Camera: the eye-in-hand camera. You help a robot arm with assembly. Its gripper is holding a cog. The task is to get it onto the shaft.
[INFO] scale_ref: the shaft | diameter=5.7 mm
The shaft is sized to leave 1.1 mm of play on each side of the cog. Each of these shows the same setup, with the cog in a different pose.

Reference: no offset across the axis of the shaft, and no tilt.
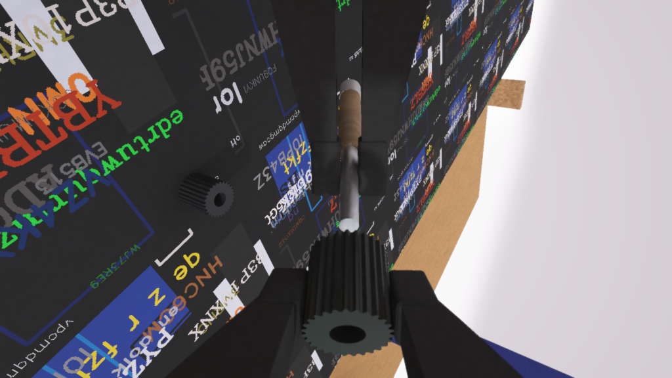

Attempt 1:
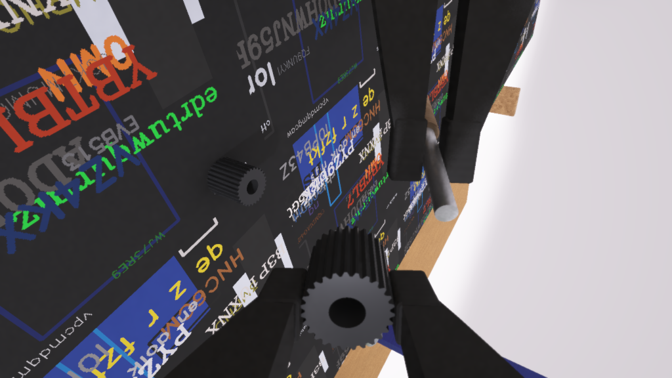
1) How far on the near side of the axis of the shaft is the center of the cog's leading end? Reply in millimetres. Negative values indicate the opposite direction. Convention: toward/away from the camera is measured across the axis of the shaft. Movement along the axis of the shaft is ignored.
-9.7
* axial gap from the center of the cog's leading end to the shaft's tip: 3.6 mm

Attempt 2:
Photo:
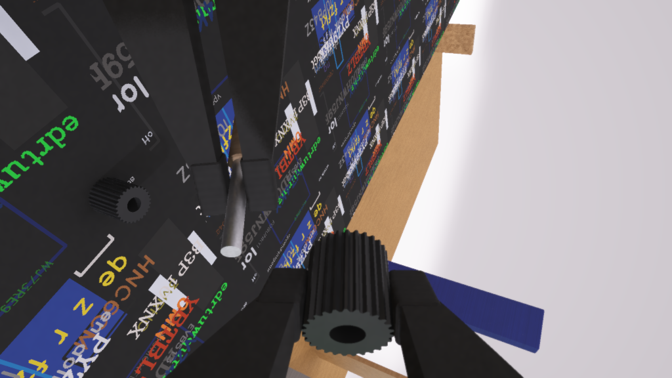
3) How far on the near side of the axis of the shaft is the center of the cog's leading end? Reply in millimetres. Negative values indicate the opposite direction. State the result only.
+9.6
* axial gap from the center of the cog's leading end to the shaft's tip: 8.4 mm
